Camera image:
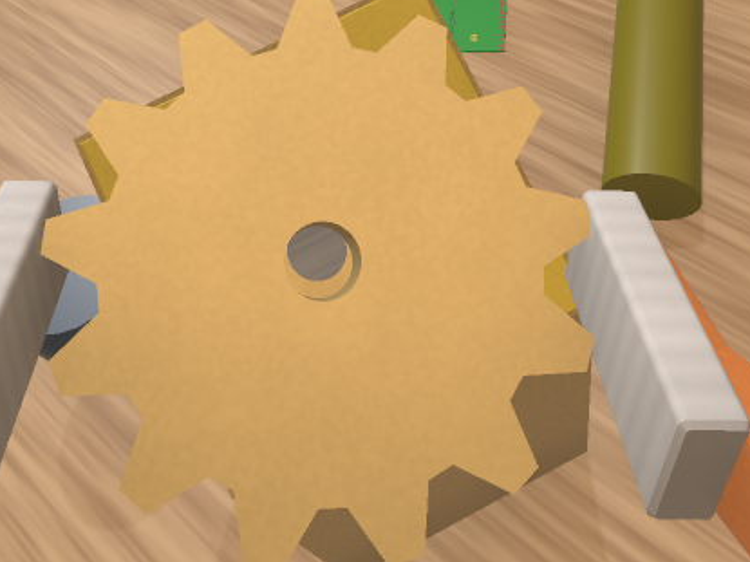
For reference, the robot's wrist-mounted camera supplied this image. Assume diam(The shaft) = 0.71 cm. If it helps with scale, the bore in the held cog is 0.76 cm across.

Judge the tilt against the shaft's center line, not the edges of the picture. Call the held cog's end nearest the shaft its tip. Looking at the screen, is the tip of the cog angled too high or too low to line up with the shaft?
Too low

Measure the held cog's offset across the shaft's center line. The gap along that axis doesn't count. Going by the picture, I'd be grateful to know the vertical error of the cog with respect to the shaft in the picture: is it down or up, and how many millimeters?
Down, 0.7 mm
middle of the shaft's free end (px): (317, 250)
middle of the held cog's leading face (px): (317, 261)
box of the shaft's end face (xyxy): [287, 219, 346, 281]
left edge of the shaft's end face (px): (287, 250)
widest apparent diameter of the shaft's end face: 61 px
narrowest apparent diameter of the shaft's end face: 59 px
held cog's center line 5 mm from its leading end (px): (320, 261)
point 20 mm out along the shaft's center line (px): (319, 264)
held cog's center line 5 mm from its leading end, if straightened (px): (318, 265)
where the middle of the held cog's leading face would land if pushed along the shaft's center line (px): (317, 256)
